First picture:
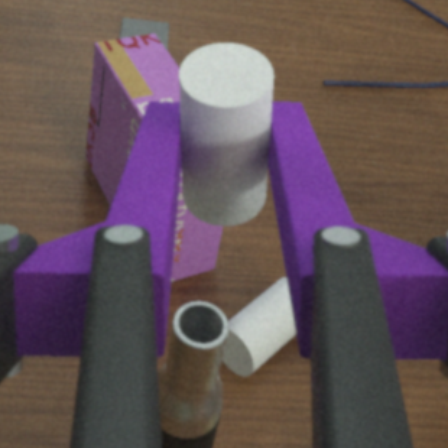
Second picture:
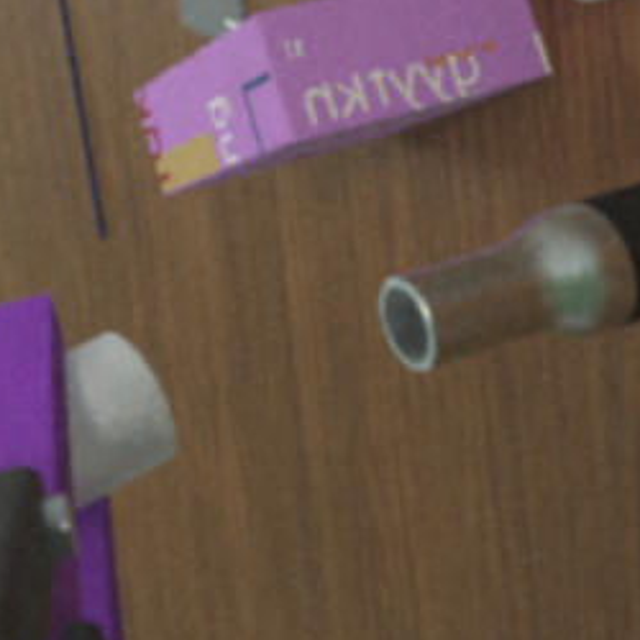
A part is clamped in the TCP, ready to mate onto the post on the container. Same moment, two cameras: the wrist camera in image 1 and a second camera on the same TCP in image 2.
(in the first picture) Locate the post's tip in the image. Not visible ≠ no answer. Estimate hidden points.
(201, 323)
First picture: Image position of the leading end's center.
(224, 193)
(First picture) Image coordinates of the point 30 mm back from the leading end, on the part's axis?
(226, 79)
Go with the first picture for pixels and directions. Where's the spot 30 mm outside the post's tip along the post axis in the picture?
(221, 222)
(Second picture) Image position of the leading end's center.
(139, 394)
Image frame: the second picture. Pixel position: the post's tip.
(405, 325)
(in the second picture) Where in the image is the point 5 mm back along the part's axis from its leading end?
(103, 413)
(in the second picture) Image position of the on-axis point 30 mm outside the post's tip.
(185, 395)
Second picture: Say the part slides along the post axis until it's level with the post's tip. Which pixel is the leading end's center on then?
(390, 315)
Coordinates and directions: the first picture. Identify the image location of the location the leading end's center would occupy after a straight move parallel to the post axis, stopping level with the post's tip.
(200, 310)
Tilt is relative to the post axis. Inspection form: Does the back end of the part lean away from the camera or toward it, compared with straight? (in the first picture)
The back end leans 7° toward the camera.
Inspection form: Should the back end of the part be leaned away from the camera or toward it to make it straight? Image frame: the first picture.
The back end should be leaned 7° away from the camera.
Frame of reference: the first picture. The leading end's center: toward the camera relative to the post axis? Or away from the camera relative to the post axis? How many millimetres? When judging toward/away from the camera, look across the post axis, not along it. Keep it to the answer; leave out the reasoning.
Away, 3.3 mm
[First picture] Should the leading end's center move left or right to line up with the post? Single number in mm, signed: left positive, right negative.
-0.6
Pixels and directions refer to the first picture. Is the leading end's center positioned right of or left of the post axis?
Left
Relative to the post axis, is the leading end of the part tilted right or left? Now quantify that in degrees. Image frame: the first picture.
Right, 7 degrees
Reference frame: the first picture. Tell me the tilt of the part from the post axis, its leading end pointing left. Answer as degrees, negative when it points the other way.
-7
